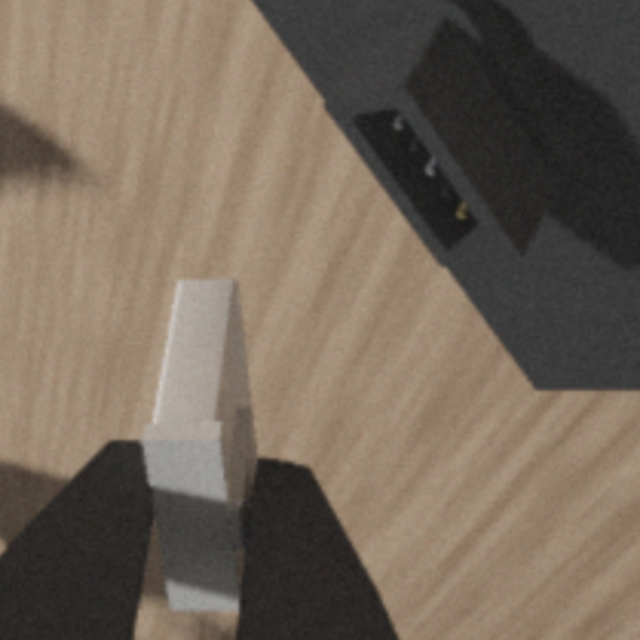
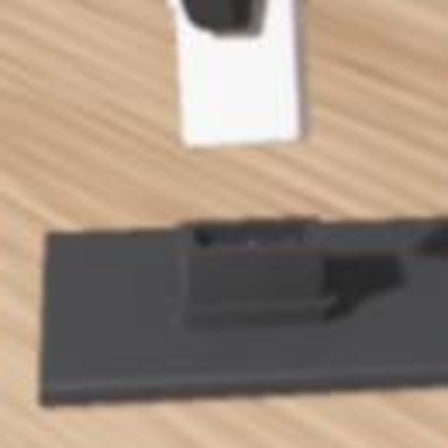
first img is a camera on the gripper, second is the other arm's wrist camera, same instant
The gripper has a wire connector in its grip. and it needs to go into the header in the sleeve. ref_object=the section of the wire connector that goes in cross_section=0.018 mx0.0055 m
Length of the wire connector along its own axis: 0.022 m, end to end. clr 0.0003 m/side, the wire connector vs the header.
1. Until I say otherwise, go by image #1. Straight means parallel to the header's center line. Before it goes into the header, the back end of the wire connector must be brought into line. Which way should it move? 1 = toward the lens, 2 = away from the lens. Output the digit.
2
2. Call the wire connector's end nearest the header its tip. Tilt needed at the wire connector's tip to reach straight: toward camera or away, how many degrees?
Toward, 25°
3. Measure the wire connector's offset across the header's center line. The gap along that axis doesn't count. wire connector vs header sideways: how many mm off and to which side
8 mm, left
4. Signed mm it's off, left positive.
8 mm
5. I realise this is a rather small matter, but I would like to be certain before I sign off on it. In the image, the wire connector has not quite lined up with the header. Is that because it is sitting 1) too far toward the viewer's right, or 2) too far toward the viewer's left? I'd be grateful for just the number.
2
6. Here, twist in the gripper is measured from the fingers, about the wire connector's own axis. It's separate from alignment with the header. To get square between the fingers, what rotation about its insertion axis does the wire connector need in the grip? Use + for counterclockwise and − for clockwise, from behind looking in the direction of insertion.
-11°
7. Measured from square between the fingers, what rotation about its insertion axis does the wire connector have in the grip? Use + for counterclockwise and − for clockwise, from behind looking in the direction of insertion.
11°
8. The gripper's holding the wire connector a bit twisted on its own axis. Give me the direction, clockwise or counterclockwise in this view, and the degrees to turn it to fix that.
Clockwise, 11°
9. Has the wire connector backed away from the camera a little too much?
Yes
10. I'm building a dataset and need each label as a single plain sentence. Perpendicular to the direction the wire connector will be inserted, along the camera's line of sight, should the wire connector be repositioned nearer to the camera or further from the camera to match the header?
It should be repositioned nearer to the camera.
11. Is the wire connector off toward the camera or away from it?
away
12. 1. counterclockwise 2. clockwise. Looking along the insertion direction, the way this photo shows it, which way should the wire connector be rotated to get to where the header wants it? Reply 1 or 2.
1
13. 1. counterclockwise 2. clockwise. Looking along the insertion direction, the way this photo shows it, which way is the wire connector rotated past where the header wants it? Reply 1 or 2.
2
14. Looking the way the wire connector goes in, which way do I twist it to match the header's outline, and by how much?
Counterclockwise, 29°
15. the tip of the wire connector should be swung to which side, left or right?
right
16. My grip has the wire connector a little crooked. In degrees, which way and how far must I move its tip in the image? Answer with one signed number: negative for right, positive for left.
-16°
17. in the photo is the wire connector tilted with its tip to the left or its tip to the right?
left
